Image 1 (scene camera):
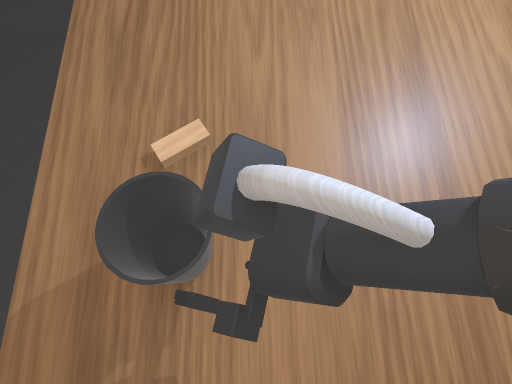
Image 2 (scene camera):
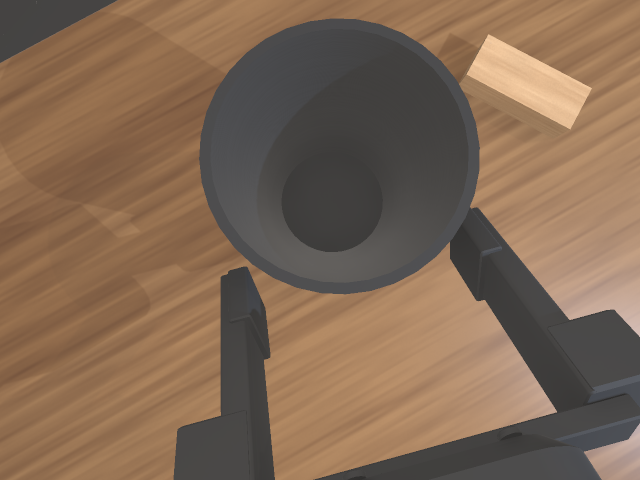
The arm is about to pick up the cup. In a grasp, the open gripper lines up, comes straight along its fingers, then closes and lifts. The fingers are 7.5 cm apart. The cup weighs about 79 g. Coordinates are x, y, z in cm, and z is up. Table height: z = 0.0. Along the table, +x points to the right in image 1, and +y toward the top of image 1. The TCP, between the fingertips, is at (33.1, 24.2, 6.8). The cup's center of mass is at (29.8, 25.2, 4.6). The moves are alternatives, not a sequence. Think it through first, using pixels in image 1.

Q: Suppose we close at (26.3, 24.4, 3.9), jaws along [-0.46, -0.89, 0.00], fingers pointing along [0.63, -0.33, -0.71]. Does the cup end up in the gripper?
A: Open fingertips: (106, 289) and (155, 215)
Their height above the table: 3.9 cm
Way in: a finger hits the cup at (140, 202).
Answer: No.

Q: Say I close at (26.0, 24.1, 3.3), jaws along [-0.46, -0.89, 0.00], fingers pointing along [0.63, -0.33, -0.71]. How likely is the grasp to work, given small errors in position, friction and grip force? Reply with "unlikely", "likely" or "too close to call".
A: Open fingertips: (105, 293) and (153, 219)
Their height above the table: 3.3 cm
Way in: a finger hits the cup at (140, 207).
Answer: unlikely
